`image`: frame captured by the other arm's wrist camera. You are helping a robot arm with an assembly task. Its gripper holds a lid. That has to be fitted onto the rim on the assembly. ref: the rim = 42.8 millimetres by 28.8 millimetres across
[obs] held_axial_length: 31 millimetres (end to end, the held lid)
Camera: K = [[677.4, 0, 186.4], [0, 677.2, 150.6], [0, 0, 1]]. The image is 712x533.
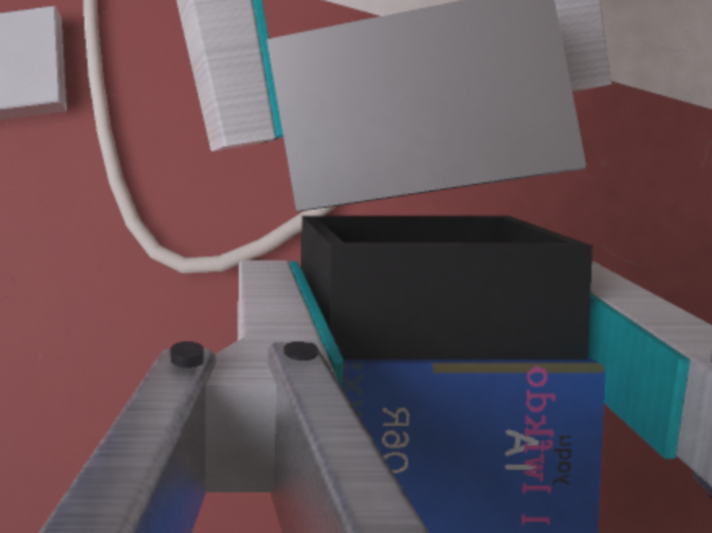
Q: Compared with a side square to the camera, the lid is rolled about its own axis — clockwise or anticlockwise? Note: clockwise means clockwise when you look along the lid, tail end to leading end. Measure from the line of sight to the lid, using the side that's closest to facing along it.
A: anticlockwise
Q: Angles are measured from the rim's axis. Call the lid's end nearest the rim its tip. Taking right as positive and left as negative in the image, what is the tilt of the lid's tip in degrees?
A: 11.1°
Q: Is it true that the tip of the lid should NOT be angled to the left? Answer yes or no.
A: no
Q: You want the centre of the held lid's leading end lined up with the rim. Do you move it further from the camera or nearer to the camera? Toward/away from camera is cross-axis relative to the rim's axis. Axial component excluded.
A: nearer
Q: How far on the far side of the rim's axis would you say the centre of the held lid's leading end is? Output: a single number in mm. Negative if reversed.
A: 6
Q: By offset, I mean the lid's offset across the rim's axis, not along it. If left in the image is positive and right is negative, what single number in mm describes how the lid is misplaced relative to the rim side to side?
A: +2 mm
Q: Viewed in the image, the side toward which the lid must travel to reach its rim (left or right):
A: Right
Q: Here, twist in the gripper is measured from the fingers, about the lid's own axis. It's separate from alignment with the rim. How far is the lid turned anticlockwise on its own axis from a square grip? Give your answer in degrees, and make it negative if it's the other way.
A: -18.4
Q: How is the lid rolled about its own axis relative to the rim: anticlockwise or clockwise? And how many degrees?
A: clockwise, 11.1 degrees
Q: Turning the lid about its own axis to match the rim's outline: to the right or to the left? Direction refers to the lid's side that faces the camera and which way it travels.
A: right
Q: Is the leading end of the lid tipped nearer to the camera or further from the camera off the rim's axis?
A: nearer
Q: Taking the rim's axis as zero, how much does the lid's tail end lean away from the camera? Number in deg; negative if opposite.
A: 3.2
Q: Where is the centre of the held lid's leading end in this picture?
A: x=422, y=187
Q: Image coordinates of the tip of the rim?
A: x=430, y=228
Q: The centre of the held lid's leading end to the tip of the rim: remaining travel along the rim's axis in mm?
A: 7 mm
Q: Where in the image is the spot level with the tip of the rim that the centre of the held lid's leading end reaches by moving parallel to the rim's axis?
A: x=421, y=222
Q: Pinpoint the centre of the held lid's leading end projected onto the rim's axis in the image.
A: x=431, y=191
